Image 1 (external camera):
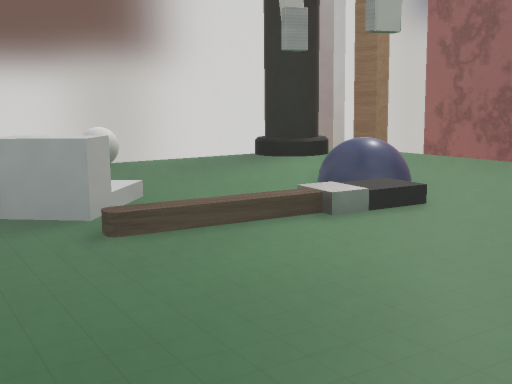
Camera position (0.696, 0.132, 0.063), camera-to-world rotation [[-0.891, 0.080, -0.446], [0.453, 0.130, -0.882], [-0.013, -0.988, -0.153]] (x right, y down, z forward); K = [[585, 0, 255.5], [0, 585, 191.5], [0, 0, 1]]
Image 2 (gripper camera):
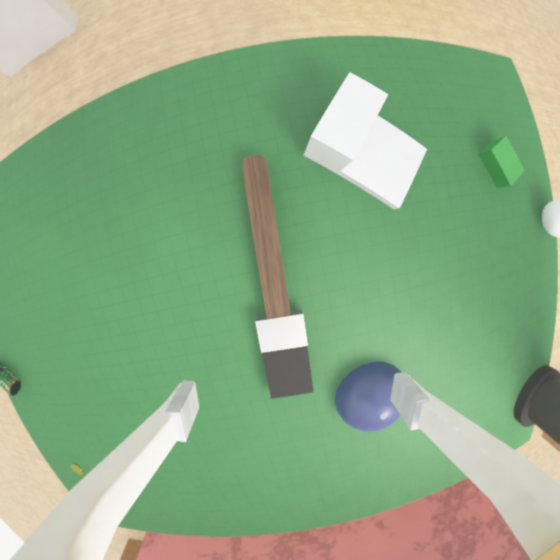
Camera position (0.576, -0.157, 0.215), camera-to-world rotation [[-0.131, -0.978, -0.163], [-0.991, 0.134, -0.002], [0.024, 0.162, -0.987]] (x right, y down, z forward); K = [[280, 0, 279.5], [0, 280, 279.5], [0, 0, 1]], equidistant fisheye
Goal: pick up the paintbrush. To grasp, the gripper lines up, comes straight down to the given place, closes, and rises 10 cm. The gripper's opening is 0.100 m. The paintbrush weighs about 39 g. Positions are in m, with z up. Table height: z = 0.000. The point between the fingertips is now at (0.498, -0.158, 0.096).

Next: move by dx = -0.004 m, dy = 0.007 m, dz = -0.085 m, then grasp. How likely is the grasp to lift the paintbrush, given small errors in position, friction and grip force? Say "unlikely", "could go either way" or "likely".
could go either way

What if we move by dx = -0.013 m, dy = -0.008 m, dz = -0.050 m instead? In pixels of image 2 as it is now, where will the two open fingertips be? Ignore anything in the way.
(230, 371) and (375, 365)

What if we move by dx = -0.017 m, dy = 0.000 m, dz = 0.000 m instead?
(205, 420) and (390, 411)

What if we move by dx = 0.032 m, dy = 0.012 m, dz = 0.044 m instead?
(116, 381) and (411, 378)
